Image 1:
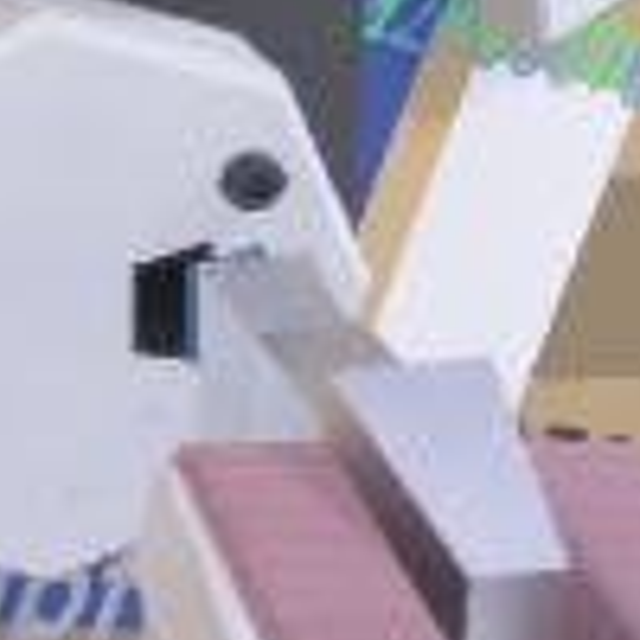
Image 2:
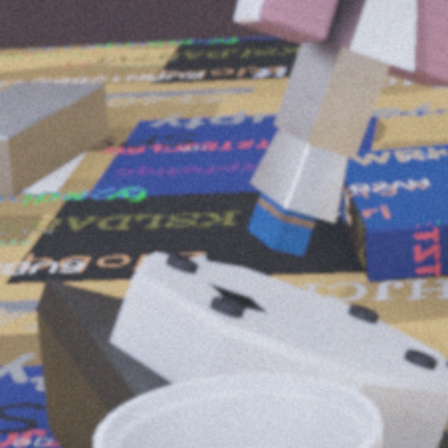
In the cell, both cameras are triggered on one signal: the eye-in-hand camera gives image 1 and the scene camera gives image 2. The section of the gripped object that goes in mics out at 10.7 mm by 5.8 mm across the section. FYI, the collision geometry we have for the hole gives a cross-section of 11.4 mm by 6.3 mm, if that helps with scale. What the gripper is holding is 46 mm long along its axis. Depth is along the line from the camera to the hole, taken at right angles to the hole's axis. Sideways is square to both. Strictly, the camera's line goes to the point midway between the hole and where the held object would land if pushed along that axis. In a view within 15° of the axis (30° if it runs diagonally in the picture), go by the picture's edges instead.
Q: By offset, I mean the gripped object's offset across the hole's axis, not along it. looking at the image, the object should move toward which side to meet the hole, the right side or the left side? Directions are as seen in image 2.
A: the left side

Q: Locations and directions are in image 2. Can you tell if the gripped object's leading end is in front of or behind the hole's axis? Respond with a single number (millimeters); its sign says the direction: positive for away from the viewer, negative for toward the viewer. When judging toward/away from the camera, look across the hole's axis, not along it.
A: -5.4

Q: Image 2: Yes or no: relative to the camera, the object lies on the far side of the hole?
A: No
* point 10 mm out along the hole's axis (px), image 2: (261, 238)
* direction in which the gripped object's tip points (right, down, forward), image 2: [-0.33, 0.94, 0.09]
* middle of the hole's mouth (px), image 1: (171, 306)
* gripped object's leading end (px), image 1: (220, 304)
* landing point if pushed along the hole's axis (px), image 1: (172, 244)
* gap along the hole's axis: 10.8 mm

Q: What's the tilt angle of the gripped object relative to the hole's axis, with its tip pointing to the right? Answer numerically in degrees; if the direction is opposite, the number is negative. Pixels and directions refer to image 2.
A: 0
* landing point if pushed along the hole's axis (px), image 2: (252, 311)
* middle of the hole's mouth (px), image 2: (239, 299)
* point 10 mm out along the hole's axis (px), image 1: (215, 364)
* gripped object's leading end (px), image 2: (276, 244)
